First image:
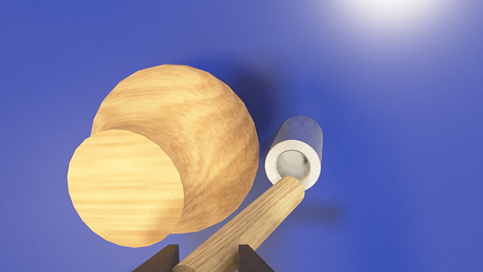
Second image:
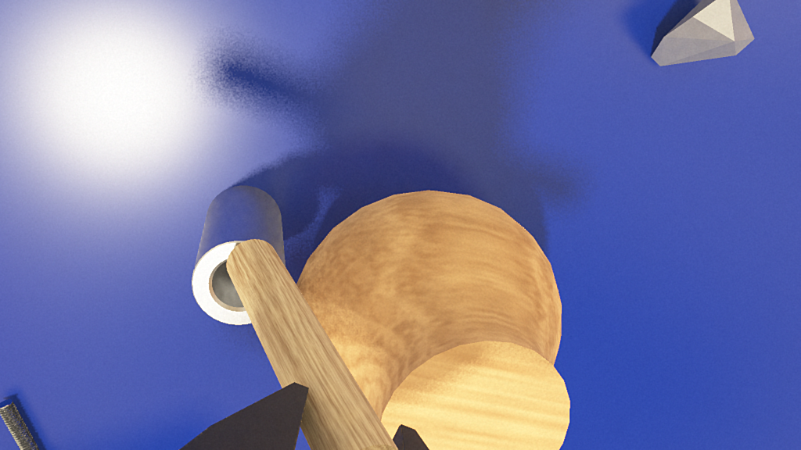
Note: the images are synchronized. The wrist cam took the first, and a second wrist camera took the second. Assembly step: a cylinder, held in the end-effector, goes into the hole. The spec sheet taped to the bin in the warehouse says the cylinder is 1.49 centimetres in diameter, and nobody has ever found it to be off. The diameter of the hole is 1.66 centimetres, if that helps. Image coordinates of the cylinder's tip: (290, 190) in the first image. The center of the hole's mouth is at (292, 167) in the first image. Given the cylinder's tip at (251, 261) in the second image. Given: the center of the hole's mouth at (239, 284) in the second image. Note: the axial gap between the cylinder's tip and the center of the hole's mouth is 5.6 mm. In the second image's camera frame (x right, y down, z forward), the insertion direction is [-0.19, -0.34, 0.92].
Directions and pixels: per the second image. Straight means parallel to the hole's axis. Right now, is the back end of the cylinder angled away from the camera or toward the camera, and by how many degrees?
Away from the camera, 4.9 degrees

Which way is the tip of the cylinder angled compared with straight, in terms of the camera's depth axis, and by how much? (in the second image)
Toward the camera, 4.9°

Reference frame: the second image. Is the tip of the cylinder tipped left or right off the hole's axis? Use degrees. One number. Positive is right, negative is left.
-15.1

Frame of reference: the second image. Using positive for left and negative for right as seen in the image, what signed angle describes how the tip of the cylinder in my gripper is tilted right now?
15.1°

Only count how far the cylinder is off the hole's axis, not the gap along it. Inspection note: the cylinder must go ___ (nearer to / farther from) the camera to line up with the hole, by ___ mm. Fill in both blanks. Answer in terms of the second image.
Farther from, 9.9 mm
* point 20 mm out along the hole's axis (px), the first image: (288, 181)
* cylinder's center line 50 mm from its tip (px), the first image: (243, 234)
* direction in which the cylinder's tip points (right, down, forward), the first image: [0.47, -0.23, 0.85]
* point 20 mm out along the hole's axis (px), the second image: (237, 314)
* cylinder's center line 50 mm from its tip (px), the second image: (305, 360)
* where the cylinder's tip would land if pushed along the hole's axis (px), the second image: (252, 254)
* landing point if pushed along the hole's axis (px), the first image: (291, 186)

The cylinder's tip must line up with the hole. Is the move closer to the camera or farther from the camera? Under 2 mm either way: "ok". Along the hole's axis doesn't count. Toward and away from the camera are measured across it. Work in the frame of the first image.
closer

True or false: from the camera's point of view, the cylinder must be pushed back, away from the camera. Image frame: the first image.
False
